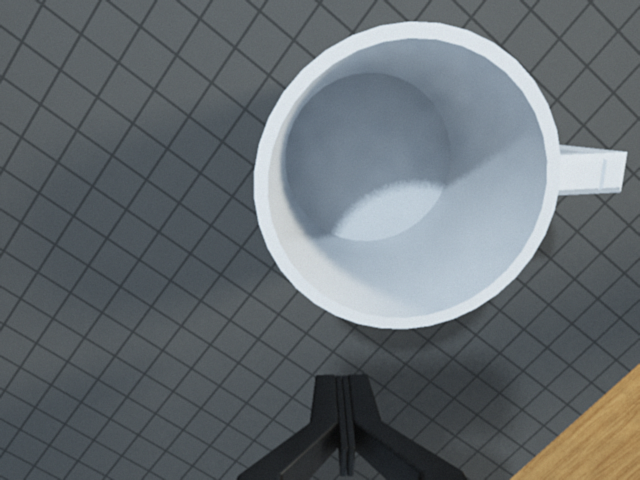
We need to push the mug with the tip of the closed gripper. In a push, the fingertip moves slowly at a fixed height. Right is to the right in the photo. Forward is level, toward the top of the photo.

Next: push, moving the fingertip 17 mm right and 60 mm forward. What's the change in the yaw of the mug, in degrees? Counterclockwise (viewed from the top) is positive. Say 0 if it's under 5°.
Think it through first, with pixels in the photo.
The push goes from [341, 388] to [399, 219].
In the photo, it goes mostly up.
The center of mass is at [394, 168]. Projected to the push's height, it's at [416, 182].
The push's line passes through the center of mass.
Pushing up, through the center of mass, slides it with almost no turn.
Answer: 0

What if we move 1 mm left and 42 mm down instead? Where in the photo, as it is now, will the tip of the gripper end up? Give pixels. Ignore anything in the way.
[332, 329]

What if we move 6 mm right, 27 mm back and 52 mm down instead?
[345, 368]

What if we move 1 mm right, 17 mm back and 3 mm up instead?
[345, 434]

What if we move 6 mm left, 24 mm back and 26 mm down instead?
[321, 398]

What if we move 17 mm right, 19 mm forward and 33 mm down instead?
[377, 298]

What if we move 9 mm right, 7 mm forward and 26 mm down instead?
[360, 331]
